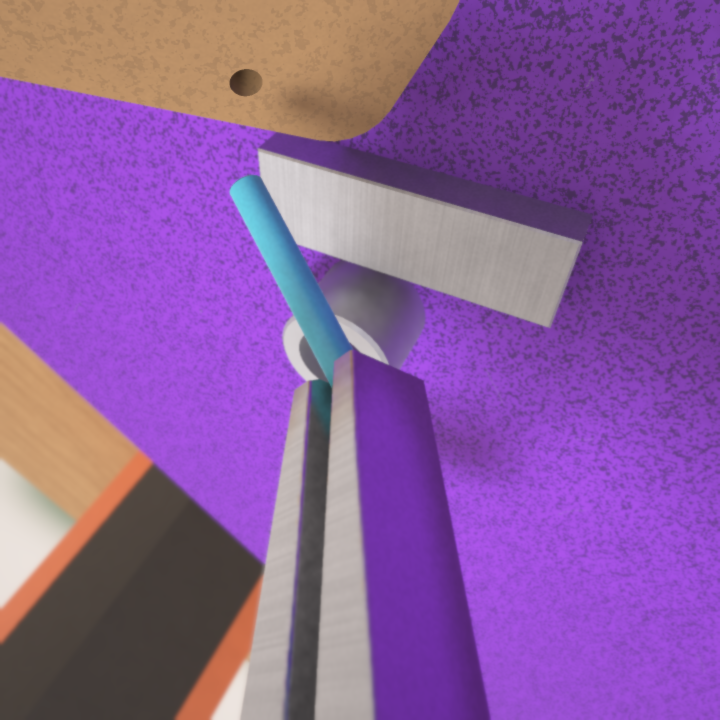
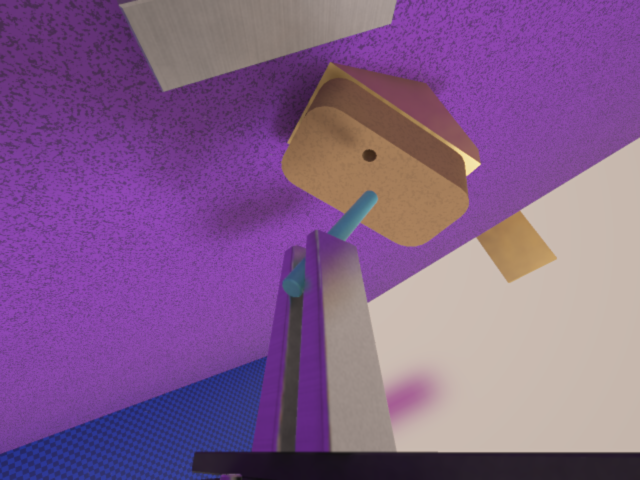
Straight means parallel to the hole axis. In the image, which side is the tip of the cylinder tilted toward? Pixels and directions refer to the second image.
Right
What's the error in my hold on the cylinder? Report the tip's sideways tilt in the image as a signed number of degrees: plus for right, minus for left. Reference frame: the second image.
16°
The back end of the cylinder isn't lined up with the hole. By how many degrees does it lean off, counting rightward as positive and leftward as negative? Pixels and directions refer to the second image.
-16°
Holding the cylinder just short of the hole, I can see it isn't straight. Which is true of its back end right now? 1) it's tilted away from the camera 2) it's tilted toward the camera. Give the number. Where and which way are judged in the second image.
2
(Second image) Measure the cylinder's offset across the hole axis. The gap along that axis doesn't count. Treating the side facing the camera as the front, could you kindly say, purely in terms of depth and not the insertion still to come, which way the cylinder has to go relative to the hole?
Toward the front
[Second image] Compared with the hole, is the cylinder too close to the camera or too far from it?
Too far
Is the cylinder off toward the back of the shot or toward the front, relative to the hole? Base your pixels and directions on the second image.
Toward the back
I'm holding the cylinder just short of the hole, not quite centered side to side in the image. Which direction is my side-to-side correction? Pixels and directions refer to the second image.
Leftward.
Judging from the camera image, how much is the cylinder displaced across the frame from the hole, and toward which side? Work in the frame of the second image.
4 mm toward the right
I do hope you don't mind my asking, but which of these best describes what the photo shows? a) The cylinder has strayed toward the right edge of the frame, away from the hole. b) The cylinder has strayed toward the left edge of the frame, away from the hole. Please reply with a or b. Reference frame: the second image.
a
